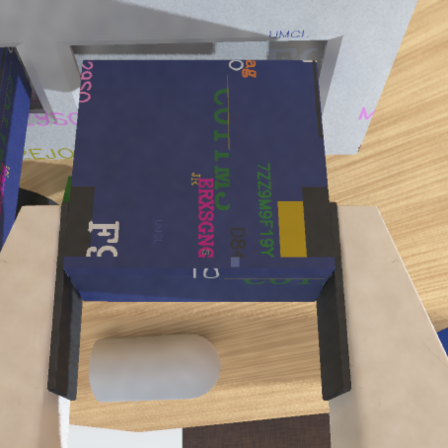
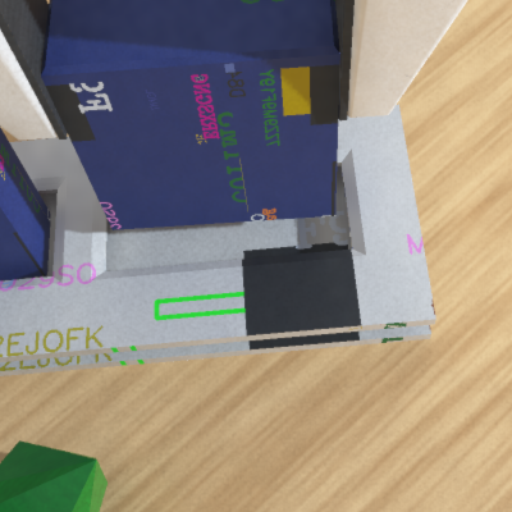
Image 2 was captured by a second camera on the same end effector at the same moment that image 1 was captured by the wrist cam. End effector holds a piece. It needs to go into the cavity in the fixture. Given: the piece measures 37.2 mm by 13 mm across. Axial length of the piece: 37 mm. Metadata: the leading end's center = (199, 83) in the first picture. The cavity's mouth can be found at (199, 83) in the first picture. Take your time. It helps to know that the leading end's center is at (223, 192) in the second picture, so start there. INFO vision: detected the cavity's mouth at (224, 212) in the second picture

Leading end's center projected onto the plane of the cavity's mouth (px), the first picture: (199, 73)
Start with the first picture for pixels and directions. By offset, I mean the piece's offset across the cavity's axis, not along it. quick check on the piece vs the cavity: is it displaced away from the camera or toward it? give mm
toward the camera, 2.6 mm
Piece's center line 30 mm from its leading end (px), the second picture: (197, 62)
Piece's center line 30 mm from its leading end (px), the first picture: (199, 245)
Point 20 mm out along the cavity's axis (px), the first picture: (199, 183)
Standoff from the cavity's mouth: 2.1 mm
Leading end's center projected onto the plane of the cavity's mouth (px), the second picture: (224, 199)
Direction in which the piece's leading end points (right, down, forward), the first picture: [0.00, -0.93, 0.37]
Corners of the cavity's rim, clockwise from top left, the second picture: (104, 181), (341, 158), (352, 245), (102, 268)
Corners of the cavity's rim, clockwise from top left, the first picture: (68, 50), (328, 44), (312, 112), (90, 116)
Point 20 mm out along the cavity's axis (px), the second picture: (209, 136)
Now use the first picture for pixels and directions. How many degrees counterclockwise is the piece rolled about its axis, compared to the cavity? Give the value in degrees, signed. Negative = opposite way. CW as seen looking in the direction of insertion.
-2
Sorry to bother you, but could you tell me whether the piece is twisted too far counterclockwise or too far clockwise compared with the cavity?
Clockwise
